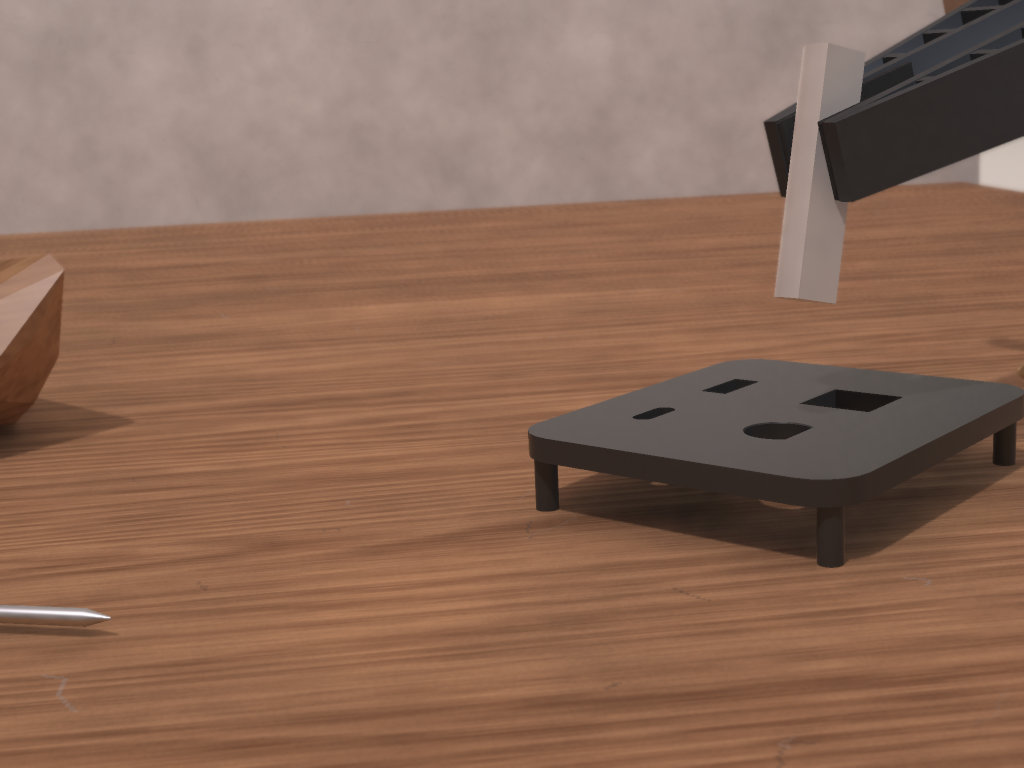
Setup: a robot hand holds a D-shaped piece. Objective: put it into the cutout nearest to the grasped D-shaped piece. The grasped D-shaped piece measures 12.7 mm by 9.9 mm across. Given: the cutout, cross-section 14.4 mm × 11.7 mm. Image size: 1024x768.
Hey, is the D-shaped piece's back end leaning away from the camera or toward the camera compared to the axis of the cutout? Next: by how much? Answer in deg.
away, 12 degrees
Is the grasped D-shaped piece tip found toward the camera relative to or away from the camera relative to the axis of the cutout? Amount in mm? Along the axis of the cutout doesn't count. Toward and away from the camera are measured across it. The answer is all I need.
away, 6.7 mm
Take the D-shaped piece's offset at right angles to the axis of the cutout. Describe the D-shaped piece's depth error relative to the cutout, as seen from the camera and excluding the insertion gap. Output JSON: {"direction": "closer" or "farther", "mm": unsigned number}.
{"direction": "farther", "mm": 6.7}
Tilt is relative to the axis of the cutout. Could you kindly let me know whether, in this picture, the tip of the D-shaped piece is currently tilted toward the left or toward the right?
The tip is tilted toward the left.
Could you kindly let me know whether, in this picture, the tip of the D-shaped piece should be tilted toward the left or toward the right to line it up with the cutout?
The tip should be tilted toward the right.
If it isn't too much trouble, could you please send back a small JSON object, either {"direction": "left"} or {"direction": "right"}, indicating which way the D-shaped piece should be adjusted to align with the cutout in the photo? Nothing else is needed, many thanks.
{"direction": "left"}
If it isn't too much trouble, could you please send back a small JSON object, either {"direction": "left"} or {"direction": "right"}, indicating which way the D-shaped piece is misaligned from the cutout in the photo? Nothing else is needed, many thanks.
{"direction": "right"}
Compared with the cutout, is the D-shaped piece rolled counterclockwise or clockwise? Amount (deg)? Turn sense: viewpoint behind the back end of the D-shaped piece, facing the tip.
clockwise, 20 degrees
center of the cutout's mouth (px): (779, 430)
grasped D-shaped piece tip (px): (805, 300)
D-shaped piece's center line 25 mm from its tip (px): (819, 179)
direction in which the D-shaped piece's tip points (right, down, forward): [-0.11, 0.99, 0.03]
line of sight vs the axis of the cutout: 76 degrees
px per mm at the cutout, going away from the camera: 1.2
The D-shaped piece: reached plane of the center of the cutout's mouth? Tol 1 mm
no
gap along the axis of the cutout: 25.9 mm
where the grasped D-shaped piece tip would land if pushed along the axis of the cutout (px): (805, 422)
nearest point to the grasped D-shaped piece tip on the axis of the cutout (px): (778, 306)
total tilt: 13 degrees
